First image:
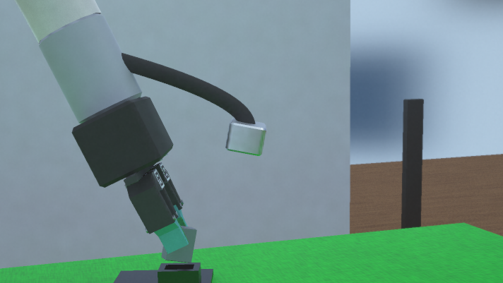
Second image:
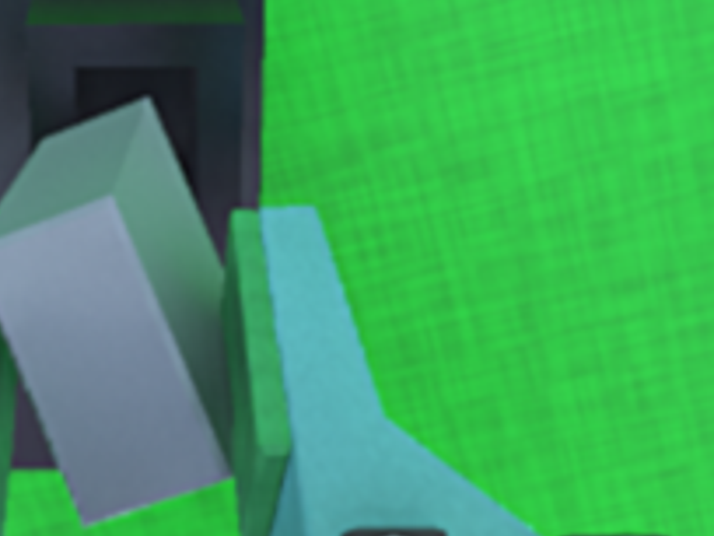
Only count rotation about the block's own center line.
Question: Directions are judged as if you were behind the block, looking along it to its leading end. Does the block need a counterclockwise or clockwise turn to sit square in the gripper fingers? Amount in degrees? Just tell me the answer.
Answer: 23 degrees clockwise
